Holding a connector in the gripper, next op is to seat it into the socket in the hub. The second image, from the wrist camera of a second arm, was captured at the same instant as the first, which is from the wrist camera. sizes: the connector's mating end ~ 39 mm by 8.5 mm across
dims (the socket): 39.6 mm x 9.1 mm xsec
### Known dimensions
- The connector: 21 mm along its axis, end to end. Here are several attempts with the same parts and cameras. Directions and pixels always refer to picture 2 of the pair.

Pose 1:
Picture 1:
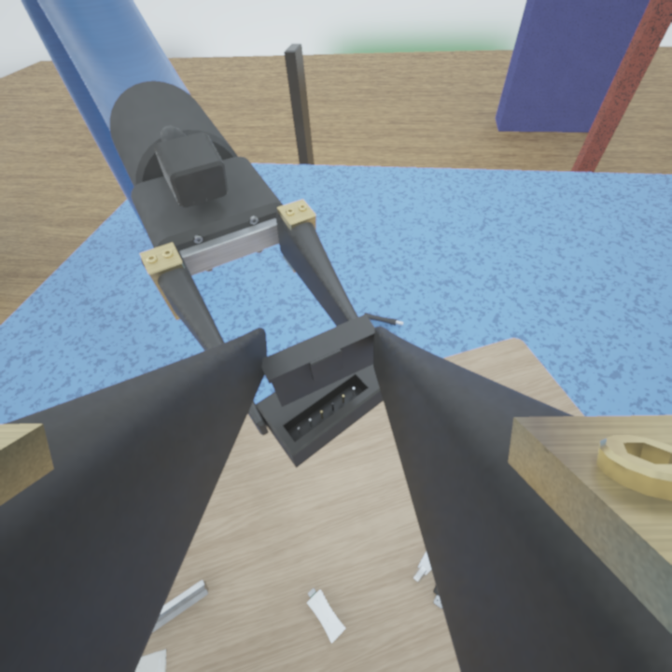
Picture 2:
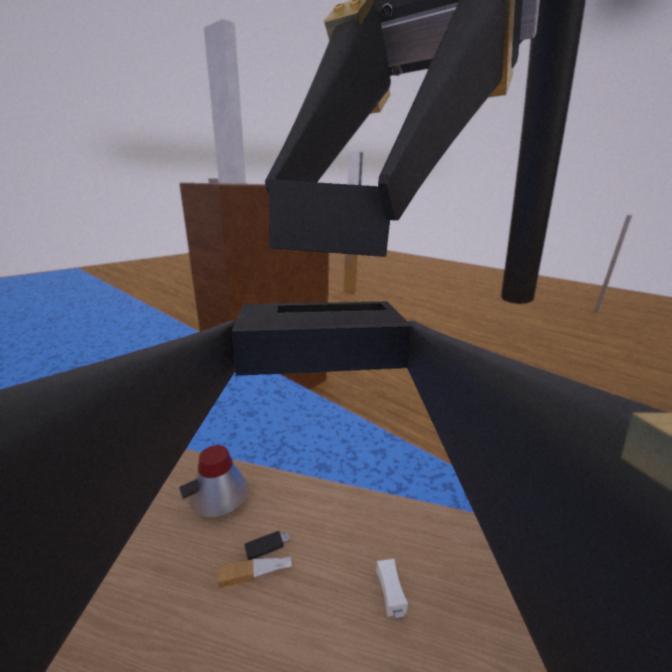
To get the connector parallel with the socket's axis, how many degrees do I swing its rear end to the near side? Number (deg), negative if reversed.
-1

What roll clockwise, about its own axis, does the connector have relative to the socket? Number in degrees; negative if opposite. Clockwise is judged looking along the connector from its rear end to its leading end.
12

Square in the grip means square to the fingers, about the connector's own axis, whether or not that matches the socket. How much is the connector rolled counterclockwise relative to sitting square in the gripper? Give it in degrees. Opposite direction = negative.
25

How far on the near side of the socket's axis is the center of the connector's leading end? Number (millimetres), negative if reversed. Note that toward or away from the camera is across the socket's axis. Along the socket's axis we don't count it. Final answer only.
2.2
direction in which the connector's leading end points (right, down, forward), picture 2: [-0.06, 0.93, 0.37]

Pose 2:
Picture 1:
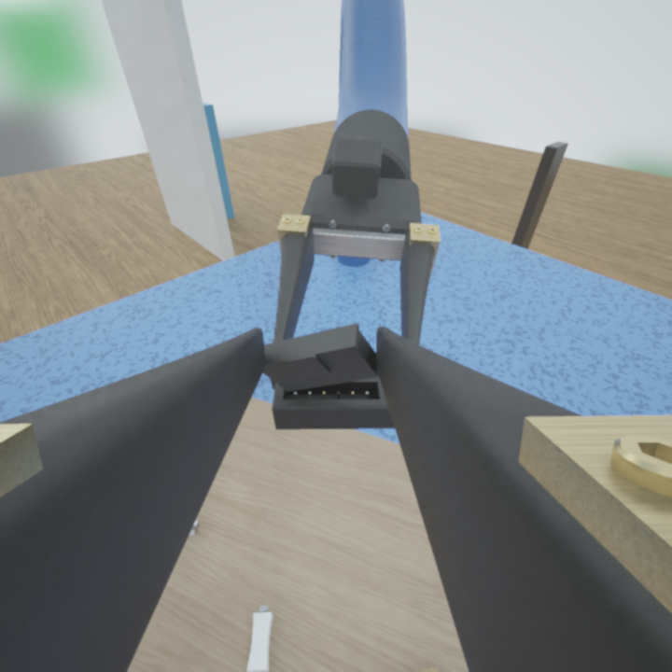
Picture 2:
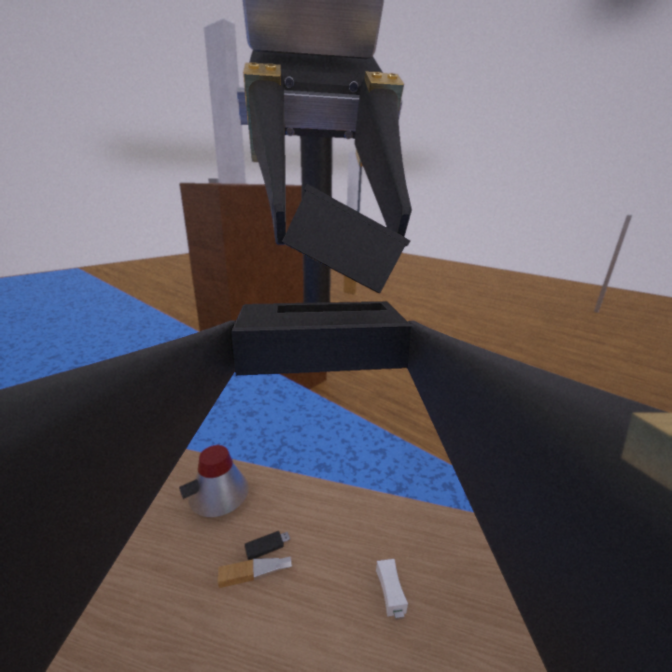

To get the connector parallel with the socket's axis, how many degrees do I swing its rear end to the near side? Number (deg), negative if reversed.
11

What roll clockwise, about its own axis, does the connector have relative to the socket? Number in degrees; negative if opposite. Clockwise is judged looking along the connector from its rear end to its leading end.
9

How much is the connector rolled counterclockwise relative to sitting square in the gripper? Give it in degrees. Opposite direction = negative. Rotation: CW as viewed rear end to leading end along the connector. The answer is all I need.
-7

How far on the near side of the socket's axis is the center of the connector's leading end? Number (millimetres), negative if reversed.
-3.2
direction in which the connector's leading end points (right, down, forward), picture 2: [-0.46, 0.88, 0.14]
